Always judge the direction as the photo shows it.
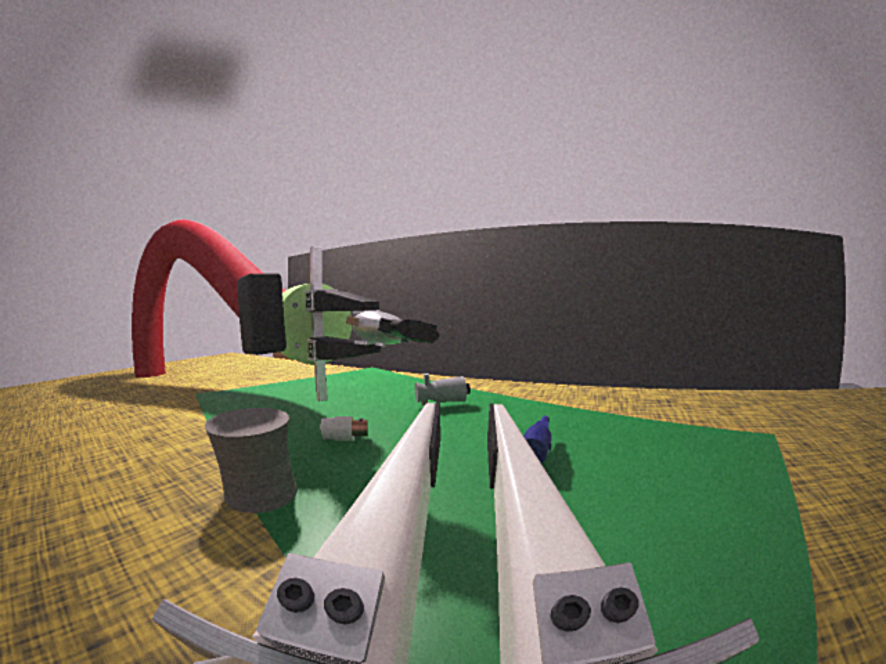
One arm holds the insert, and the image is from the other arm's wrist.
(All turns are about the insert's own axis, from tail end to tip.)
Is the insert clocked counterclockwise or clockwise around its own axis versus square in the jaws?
clockwise
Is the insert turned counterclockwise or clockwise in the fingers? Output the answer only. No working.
clockwise
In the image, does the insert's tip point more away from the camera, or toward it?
toward
